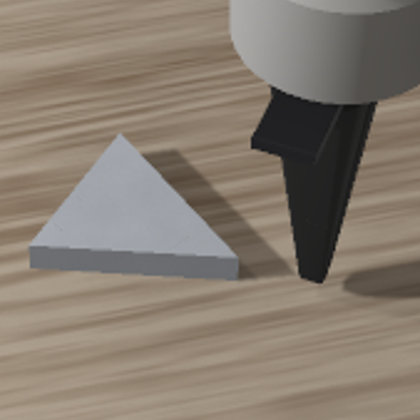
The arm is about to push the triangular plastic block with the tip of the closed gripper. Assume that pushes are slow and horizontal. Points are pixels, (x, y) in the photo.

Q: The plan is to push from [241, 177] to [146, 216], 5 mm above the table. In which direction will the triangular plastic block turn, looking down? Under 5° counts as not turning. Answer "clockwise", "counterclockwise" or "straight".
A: straight
